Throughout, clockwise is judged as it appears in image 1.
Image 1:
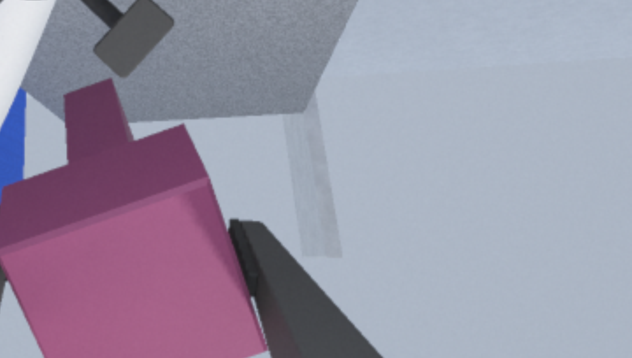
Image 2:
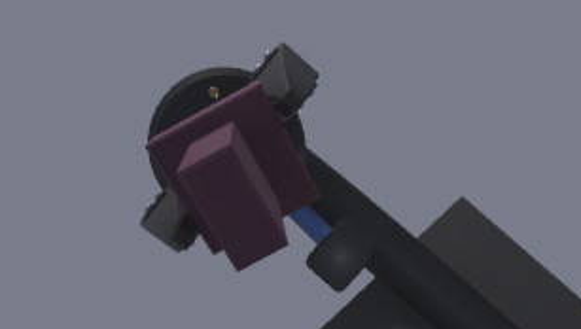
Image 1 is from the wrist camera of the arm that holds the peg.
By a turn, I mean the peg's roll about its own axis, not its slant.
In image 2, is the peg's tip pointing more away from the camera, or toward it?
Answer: Toward

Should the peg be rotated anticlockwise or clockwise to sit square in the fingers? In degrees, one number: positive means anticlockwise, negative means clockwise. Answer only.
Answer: -22

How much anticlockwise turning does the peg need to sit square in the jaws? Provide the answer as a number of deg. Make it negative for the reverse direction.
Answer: -22
